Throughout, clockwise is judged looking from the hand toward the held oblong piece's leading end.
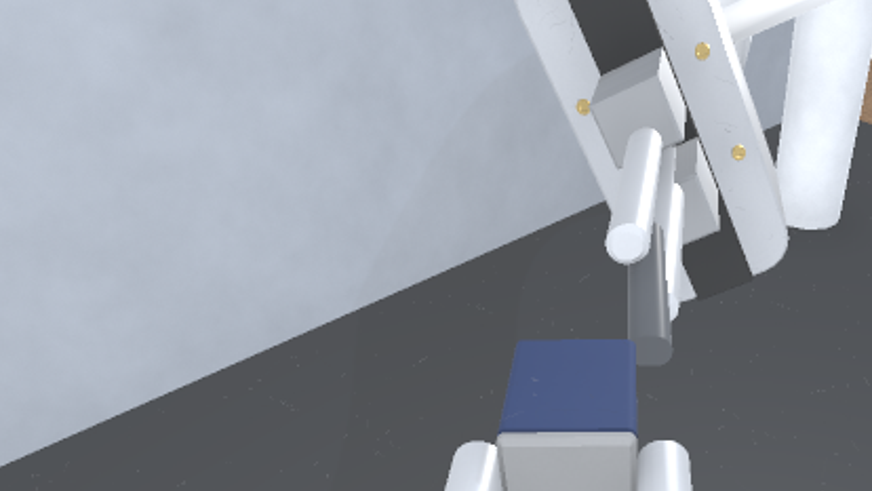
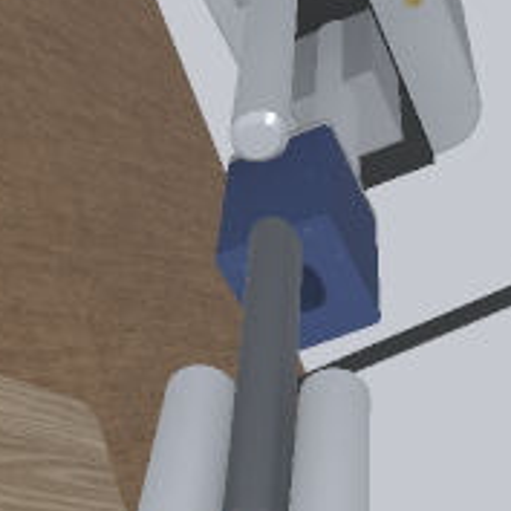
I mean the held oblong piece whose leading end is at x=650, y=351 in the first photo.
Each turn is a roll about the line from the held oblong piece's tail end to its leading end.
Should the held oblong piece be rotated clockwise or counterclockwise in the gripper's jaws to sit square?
Clockwise
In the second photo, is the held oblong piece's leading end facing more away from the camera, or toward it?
Away
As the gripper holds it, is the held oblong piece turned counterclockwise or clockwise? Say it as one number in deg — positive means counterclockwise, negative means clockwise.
24
